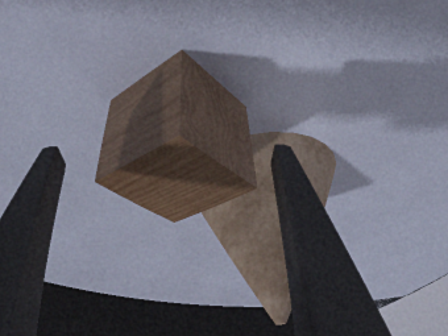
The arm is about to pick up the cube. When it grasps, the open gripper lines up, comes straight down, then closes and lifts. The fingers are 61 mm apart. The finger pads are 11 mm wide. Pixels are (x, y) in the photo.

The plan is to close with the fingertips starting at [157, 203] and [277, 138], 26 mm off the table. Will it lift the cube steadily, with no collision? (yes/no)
yes
